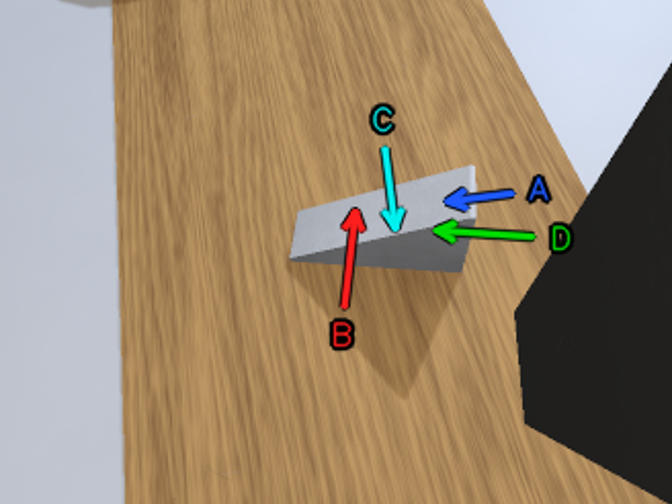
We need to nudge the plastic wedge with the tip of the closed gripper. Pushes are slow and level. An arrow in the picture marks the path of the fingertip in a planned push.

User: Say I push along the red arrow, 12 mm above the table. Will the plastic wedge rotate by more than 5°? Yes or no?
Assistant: Yes
